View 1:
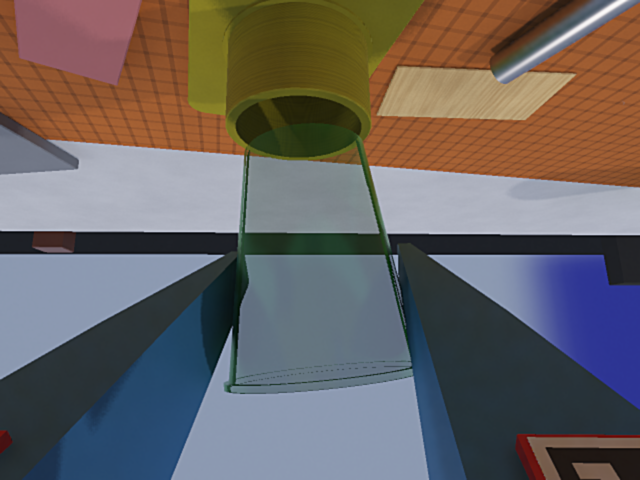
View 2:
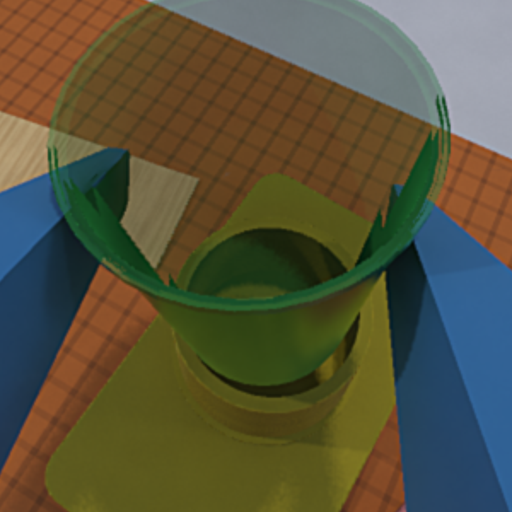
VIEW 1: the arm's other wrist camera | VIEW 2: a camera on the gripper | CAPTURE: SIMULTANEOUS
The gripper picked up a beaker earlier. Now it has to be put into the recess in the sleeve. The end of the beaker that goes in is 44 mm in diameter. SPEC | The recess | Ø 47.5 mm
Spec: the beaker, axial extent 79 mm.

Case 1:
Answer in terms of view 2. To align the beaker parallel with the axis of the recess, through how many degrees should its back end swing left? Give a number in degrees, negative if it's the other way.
-4

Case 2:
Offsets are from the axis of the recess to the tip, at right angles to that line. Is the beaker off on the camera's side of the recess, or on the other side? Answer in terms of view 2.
the camera's side

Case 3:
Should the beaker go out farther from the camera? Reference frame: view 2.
Yes

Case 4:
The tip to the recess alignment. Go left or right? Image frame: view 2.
Right

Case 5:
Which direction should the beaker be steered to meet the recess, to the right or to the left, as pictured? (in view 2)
It should be steered to the right.
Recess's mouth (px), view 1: (299, 131)
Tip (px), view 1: (304, 154)
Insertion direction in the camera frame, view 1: [-0.02, -0.97, 0.23]
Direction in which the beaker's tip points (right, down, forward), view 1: [-0.09, -0.97, 0.24]
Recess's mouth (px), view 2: (272, 306)
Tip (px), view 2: (264, 297)
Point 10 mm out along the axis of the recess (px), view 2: (274, 293)
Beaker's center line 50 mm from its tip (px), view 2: (255, 204)
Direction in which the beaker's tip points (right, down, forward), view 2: [0.05, 0.54, 0.84]
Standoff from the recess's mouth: 10 mm
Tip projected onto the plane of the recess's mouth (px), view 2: (263, 311)
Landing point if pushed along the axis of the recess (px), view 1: (304, 128)

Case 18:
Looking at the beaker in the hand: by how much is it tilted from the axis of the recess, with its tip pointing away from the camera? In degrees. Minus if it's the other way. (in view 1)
1
